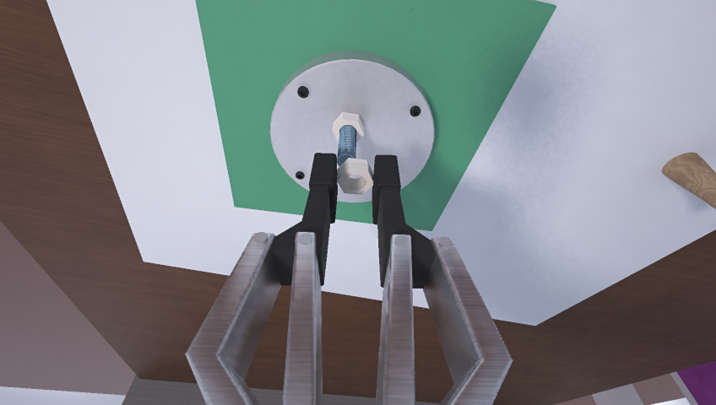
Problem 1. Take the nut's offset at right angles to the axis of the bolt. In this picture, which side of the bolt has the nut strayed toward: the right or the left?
It has strayed toward the right.
